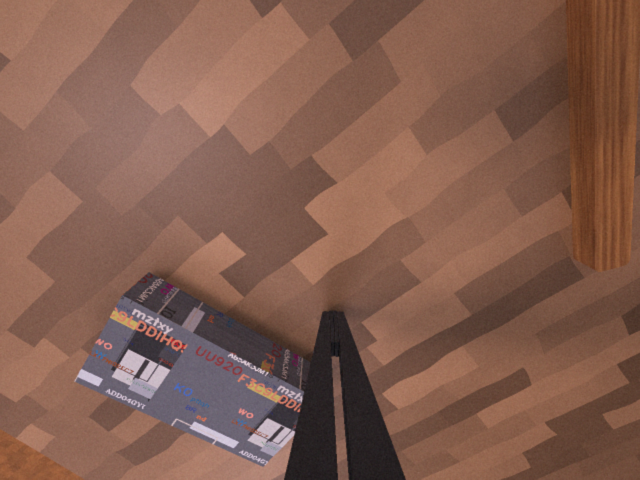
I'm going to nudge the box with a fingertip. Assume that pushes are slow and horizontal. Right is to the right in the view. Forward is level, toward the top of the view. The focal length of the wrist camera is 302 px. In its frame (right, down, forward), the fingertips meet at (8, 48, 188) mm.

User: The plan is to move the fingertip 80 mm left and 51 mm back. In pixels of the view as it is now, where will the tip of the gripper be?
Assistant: (213, 379)

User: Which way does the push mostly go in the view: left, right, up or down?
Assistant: left

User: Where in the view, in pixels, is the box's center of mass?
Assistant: (209, 375)

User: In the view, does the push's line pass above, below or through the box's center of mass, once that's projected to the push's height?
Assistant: Below it

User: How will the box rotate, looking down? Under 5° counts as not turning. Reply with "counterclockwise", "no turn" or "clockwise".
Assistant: clockwise

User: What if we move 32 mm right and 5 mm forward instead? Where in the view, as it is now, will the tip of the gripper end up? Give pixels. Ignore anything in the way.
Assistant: (383, 310)

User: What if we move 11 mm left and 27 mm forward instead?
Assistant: (314, 278)

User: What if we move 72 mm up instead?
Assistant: (339, 423)
